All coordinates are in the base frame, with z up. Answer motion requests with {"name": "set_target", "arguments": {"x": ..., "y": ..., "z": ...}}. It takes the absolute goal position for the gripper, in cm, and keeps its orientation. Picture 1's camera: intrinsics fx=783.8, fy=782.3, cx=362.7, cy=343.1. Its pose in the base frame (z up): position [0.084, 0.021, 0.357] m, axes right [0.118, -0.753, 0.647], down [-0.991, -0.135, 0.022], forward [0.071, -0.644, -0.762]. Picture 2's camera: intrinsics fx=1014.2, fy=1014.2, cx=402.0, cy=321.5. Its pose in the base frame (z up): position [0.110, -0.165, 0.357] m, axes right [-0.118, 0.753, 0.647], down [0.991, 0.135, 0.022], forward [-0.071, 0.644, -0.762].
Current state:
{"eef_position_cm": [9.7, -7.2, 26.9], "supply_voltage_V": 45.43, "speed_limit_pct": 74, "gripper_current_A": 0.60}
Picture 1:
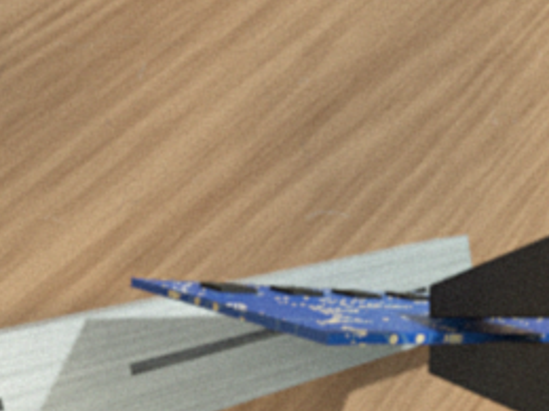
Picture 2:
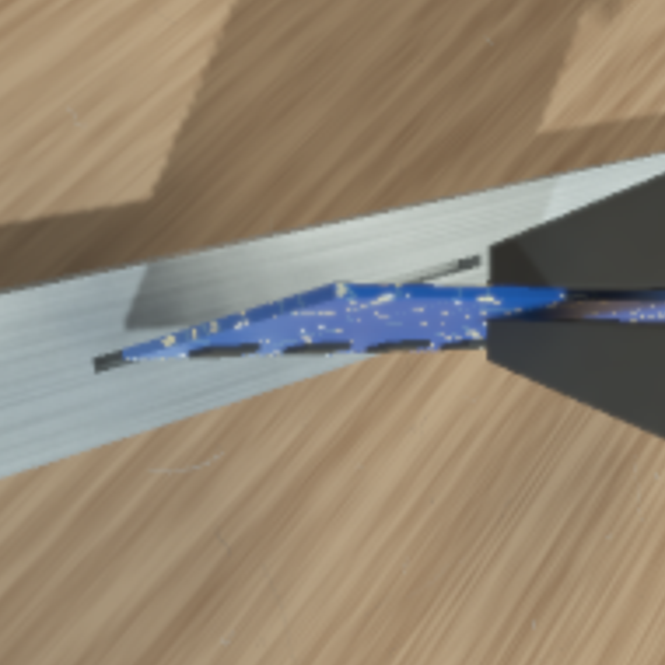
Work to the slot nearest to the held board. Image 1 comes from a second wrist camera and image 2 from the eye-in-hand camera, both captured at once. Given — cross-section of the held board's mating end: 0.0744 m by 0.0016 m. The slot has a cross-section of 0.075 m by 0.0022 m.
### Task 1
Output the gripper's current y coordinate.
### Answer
-7.2
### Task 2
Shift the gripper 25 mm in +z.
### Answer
{"name": "set_target", "arguments": {"x": 9.7, "y": -7.2, "z": 29.4}}
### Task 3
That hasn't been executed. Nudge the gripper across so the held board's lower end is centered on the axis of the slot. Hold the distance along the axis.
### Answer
{"name": "set_target", "arguments": {"x": 9.1, "y": -7.6, "z": 26.9}}
